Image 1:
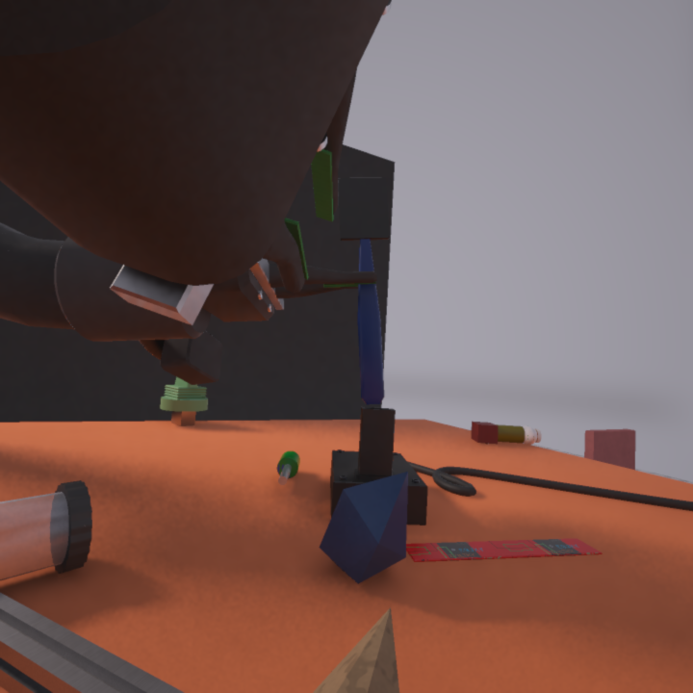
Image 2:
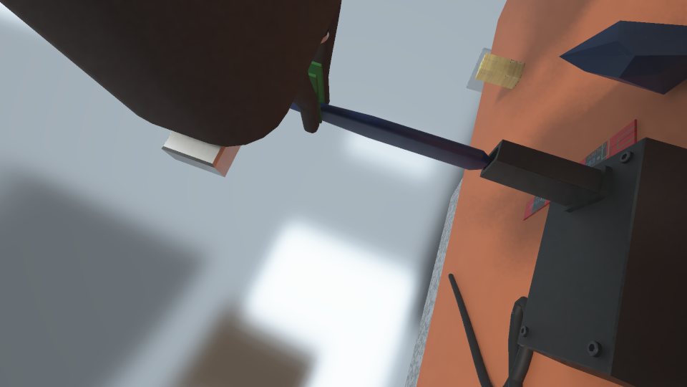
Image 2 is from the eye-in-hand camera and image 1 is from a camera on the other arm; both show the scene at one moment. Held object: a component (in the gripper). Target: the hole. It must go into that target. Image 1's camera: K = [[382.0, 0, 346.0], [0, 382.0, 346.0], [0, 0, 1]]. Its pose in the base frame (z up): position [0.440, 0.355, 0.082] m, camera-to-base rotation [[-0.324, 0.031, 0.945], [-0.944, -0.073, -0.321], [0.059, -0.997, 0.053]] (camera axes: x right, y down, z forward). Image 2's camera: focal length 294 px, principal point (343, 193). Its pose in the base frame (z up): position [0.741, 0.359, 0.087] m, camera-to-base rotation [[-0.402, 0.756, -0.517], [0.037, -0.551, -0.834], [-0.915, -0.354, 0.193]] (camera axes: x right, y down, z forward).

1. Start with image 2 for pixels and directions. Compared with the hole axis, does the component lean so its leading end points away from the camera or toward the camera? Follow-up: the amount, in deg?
7° away
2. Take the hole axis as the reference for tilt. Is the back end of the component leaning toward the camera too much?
Yes
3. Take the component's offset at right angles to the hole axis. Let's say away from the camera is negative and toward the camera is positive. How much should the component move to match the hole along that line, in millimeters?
-4 mm
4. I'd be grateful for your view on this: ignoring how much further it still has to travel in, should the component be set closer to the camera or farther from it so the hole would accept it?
farther
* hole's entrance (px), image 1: (378, 408)
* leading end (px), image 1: (373, 404)
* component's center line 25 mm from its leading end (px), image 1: (371, 361)
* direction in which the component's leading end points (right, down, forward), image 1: [0.04, 0.99, -0.12]
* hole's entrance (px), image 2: (490, 159)
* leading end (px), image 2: (485, 163)
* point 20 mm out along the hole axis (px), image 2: (443, 143)
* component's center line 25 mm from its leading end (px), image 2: (426, 145)
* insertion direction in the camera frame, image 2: [0.92, 0.35, -0.19]
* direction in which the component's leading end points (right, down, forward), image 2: [0.94, 0.32, -0.08]
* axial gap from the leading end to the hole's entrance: 2 mm
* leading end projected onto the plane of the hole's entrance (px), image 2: (490, 165)
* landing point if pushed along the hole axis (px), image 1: (373, 407)
